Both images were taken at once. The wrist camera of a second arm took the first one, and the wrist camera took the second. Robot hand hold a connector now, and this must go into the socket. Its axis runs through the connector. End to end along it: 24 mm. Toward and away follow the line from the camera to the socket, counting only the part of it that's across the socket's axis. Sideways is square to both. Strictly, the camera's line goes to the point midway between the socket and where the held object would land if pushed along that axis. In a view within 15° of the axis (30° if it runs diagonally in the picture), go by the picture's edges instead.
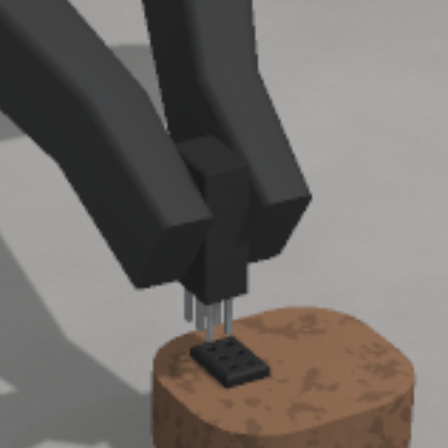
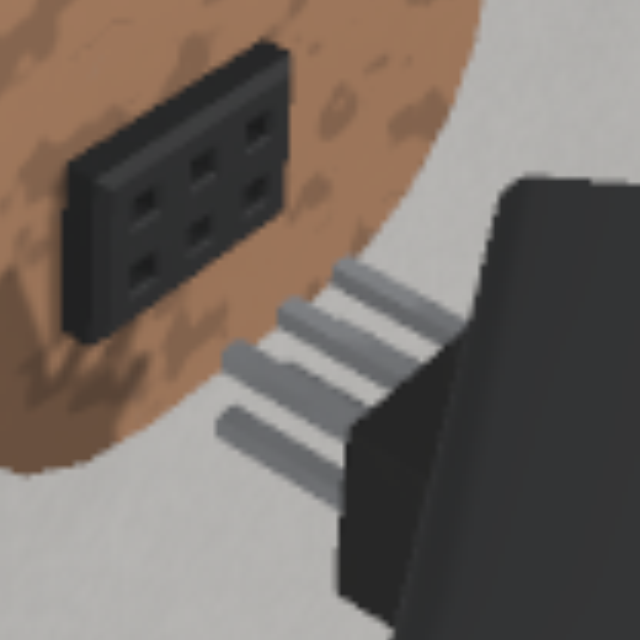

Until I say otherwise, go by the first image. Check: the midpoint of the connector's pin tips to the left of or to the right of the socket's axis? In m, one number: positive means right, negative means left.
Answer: -0.0028

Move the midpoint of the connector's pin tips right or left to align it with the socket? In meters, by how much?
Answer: 0.0028 m right

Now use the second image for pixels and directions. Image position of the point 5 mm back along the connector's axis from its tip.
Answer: (405, 413)

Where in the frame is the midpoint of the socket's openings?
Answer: (203, 201)

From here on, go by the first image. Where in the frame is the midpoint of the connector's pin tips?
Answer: (208, 327)

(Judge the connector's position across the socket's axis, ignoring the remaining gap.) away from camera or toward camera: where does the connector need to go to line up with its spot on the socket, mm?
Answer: away from camera, 0.8 mm

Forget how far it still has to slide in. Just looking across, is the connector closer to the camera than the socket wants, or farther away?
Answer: closer

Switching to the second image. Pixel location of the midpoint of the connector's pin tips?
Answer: (282, 343)

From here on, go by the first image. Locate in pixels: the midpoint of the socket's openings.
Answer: (230, 355)

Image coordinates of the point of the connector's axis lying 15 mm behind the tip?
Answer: (208, 219)

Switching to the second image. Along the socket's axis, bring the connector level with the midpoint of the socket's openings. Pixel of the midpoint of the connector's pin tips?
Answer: (182, 286)

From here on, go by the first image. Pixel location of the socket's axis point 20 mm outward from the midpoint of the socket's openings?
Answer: (234, 210)

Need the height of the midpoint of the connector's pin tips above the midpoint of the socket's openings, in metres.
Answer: 0.0044

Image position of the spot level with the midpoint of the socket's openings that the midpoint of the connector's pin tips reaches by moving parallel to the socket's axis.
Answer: (207, 357)

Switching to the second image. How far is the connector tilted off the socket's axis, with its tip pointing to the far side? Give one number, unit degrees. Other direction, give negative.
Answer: -2
